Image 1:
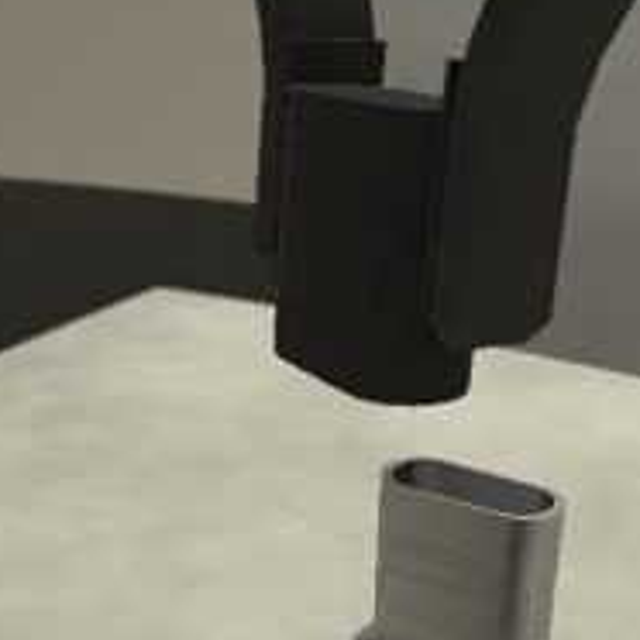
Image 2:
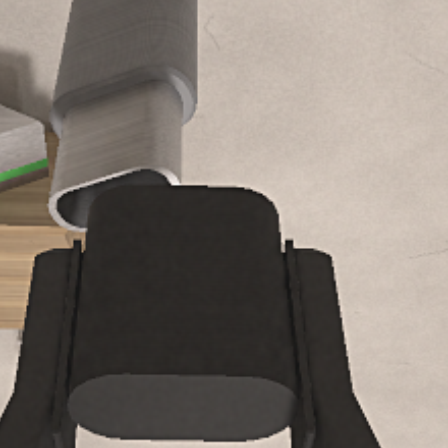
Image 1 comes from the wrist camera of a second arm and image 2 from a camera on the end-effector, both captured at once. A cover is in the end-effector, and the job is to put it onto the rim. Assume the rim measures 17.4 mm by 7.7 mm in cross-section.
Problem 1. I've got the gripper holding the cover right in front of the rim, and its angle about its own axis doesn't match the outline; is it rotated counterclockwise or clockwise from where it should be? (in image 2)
It's rotated 24.7° clockwise from where it should be.
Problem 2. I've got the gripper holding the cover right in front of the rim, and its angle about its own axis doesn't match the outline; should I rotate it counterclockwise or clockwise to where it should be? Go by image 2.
Rotate it 24.7° counterclockwise.
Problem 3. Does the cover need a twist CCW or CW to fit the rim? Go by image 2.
It needs a 24.7° twist CCW.
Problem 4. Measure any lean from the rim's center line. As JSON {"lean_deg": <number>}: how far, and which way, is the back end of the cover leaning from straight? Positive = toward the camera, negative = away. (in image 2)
{"lean_deg": -1.9}
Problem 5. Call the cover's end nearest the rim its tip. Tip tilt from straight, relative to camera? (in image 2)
1.9° toward the camera.
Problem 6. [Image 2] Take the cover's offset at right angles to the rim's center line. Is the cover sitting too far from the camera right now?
No
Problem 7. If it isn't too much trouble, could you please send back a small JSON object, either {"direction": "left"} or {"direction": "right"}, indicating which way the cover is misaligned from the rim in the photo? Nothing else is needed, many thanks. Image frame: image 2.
{"direction": "right"}
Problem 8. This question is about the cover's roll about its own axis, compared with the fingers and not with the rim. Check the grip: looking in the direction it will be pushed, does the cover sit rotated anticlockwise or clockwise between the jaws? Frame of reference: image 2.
It sits rotated clockwise between the jaws.
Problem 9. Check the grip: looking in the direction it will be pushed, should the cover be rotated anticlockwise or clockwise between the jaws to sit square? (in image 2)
It should be rotated anticlockwise between the jaws.
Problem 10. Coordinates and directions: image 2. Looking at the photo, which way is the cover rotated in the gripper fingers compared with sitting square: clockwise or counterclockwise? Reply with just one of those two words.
clockwise
